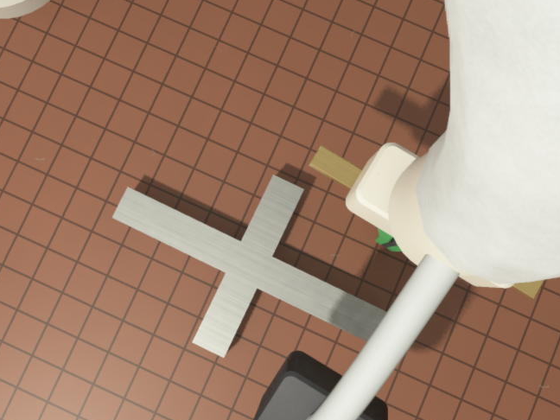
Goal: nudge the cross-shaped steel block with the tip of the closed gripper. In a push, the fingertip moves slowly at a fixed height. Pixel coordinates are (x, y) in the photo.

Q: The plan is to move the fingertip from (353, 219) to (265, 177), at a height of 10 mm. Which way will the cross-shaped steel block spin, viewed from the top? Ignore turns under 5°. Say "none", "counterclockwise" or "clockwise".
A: counterclockwise
